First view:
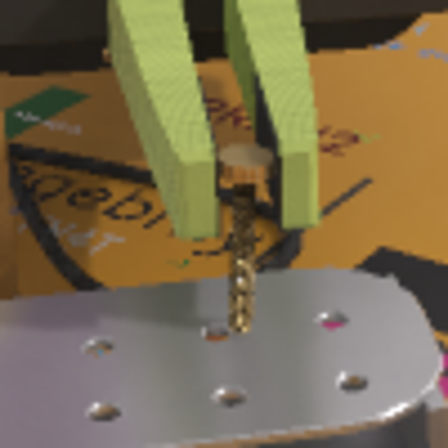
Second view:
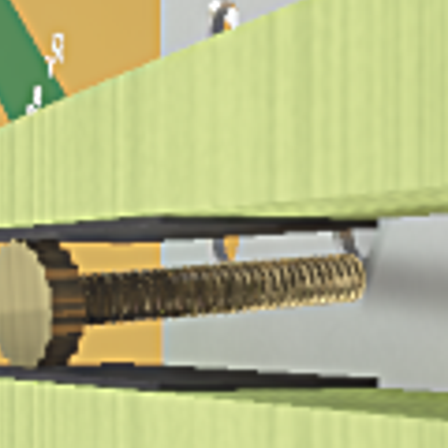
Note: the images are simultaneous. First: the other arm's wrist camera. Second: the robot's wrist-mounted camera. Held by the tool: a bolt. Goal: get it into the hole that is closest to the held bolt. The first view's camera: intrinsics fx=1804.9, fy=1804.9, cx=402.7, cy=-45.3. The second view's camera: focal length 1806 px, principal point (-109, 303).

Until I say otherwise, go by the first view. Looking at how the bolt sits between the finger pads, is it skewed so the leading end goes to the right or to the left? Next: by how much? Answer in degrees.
4° left
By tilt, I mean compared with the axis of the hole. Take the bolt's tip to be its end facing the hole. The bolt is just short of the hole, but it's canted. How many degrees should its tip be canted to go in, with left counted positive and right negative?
-4°
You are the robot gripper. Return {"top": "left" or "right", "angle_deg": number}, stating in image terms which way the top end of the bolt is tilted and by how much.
{"top": "right", "angle_deg": 4}
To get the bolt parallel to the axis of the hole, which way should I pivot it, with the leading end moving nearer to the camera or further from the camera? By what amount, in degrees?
3° further
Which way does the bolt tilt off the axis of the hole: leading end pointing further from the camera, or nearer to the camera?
Nearer
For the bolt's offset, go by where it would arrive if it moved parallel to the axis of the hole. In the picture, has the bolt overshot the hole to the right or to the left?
It has overshot to the right.
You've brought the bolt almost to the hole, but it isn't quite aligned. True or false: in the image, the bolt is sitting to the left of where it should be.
False
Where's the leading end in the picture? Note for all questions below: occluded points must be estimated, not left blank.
(239, 328)
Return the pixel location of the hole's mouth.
(217, 332)
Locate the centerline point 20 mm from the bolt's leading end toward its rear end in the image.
(243, 214)
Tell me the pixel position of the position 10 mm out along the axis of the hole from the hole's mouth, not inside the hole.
(214, 278)
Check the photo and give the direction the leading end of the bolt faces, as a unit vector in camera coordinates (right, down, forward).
[-0.06, 0.96, 0.27]
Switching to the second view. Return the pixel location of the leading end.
(351, 277)
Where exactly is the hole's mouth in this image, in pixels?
(352, 230)
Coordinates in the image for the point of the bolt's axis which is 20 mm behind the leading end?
(137, 295)
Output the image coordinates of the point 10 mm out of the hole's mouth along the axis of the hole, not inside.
(245, 228)
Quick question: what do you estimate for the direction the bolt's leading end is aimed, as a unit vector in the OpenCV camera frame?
[0.90, -0.07, 0.42]
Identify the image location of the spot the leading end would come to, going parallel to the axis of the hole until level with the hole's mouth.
(354, 277)
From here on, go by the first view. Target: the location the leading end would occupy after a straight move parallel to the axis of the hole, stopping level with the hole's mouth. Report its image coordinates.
(240, 329)
